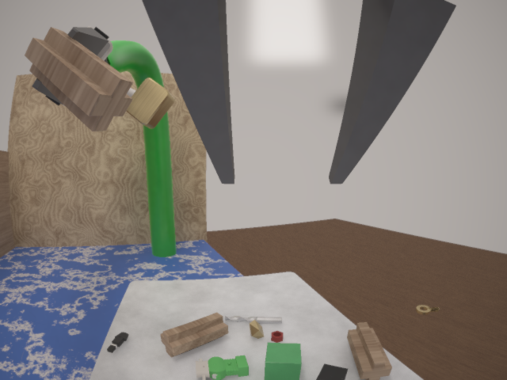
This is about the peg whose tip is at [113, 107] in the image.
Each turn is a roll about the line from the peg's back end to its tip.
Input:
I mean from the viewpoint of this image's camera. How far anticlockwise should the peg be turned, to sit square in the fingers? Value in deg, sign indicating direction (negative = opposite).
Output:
-13
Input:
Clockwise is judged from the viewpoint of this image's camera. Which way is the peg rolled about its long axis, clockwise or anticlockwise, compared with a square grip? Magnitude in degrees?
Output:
Anticlockwise, 13°
